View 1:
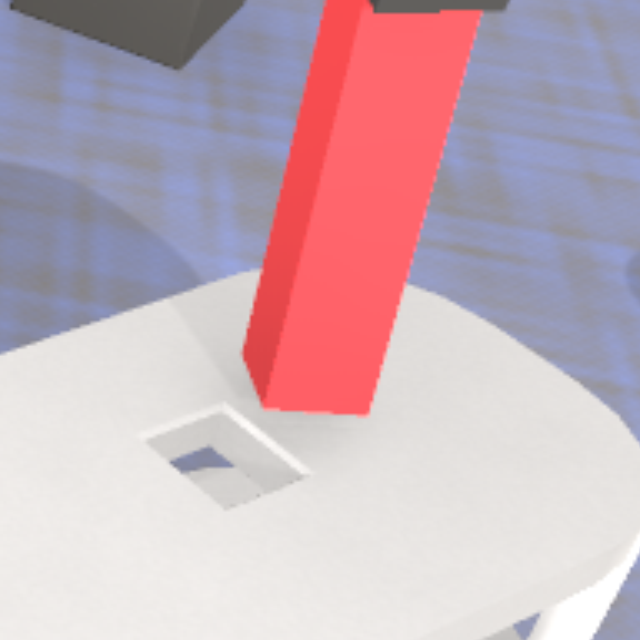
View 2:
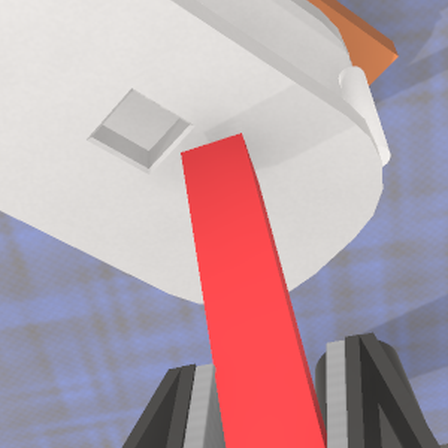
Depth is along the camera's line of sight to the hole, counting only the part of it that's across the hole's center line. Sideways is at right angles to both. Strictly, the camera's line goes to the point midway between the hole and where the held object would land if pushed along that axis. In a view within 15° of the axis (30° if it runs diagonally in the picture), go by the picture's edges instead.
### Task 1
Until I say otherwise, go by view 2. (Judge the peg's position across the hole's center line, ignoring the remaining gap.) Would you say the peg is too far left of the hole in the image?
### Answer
No

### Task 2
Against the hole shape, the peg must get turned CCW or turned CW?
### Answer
CCW

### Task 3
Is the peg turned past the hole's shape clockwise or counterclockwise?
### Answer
clockwise

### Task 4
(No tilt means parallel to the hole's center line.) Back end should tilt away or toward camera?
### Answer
away

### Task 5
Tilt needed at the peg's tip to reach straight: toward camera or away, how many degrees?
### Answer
Toward, 5.1°

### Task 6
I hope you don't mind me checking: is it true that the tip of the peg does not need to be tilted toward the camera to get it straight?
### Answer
No

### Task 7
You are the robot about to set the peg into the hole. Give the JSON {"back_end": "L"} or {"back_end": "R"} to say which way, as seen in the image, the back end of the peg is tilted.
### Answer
{"back_end": "R"}

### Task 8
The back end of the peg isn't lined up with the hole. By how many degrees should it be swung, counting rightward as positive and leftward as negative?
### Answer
-3.8°

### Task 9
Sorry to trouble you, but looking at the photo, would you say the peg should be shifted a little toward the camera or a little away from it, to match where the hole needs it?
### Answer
toward

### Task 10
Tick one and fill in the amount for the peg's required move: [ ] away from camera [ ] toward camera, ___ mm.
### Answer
Toward camera, 6 mm

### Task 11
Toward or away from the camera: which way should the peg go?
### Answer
Toward the camera
